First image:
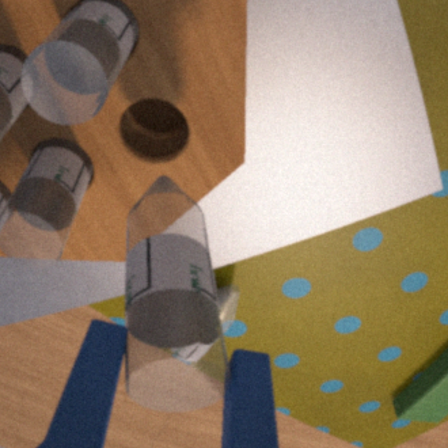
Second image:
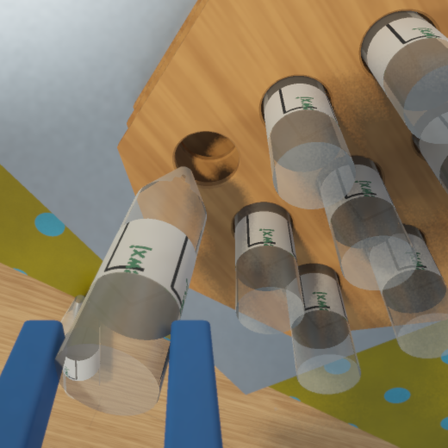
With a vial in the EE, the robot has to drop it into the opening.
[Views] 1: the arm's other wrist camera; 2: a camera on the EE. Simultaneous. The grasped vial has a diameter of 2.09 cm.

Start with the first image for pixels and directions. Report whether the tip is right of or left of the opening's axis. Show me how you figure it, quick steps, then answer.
Tip at [163, 182], opening at [153, 131]
Gap along the axis ≈ 17.2 mm
Pushed straight in, it lands at [169, 152]
Its miss has a component of 19.8 px right
Scale that way ≈ 3.11 px/mm
Offset = 19.8 / 3.11 = 6.4 mm
Final answer: Right
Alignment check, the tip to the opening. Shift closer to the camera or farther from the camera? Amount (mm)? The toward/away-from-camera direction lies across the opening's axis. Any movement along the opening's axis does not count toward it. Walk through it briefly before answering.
The first image: tip at [163, 182], opening at [153, 131]
The second image: tip at [184, 173], opening at [206, 160]
Let g be the gap along the axis, d the offset away from the first image's camera, and s the offset to the right in the first image
s ≈ 6.4 mm
In the first image it looks 13.7 mm out along the axis: 0.5 g + 0.87 d - 0.03 s = 13.7
In the second image it looks 4.5 mm out along the axis: 0.55 g - 0.83 d + 0.04 s = 4.5
Solving: g = 17.0 mm, d = 6.2 mm
Final answer: Closer, 6.2 mm
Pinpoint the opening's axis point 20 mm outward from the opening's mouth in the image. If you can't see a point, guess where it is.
[144, 165]
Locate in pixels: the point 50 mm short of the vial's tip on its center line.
[172, 314]
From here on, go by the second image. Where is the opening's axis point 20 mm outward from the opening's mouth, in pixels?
[203, 196]
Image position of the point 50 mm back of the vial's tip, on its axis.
[136, 301]
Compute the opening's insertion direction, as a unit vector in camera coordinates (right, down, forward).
[0.06, -0.47, 0.88]
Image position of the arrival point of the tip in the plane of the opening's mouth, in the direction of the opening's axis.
[188, 144]
